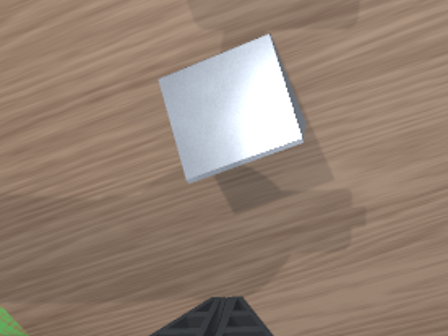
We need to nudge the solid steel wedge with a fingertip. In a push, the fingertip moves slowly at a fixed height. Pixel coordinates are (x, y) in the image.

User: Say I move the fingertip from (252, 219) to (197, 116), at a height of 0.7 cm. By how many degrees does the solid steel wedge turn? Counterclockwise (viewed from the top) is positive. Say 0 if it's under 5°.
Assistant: -26
